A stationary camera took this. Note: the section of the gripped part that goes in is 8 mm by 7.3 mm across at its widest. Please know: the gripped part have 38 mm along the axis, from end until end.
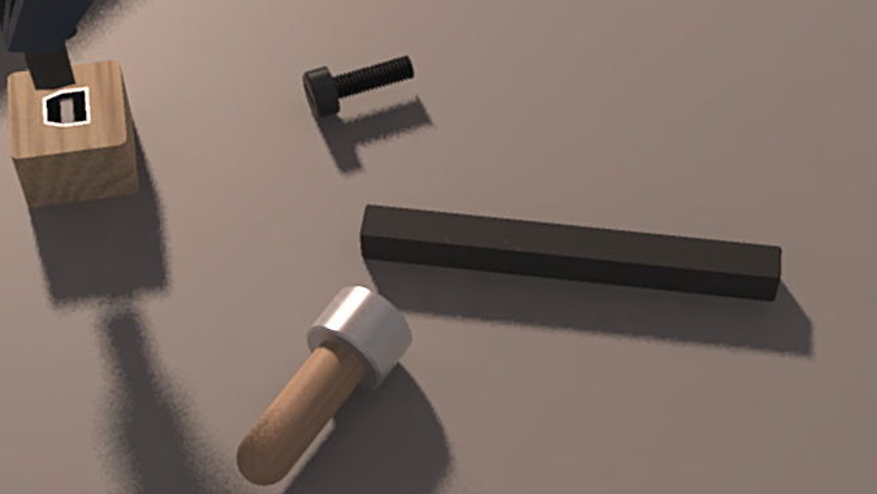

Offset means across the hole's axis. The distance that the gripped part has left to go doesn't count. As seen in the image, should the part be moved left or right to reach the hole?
Right

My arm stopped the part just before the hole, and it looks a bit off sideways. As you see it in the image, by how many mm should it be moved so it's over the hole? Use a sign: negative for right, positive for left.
-0.9 mm

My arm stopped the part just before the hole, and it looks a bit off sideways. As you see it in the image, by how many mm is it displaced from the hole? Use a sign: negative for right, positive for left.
+0.9 mm

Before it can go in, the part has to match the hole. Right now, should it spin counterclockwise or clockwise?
clockwise

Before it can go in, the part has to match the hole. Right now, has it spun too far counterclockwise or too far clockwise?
counterclockwise

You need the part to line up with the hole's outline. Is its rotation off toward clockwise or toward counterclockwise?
It's off toward counterclockwise.
